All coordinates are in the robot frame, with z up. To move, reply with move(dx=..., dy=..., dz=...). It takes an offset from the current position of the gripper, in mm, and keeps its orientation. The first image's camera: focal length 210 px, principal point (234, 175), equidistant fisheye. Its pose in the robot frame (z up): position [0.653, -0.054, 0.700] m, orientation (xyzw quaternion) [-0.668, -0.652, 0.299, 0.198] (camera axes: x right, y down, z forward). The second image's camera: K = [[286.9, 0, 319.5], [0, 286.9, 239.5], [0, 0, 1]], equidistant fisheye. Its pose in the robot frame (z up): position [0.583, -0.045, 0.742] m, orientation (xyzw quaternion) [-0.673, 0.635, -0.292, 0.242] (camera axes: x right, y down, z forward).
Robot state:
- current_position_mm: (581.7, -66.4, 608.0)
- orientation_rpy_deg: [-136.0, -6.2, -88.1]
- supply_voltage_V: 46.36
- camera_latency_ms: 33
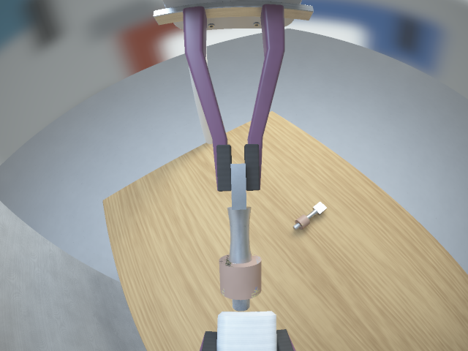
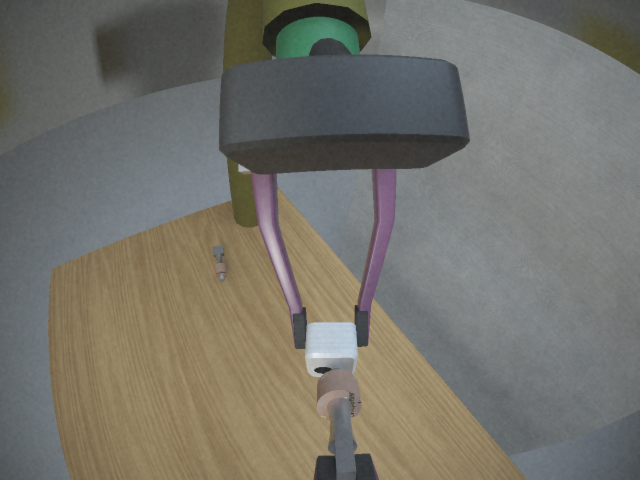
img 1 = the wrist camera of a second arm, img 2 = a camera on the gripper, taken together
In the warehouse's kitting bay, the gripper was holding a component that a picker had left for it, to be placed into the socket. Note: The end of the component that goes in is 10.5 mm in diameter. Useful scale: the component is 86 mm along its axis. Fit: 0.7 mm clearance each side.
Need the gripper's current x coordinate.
581.7
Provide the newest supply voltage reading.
46.36 V
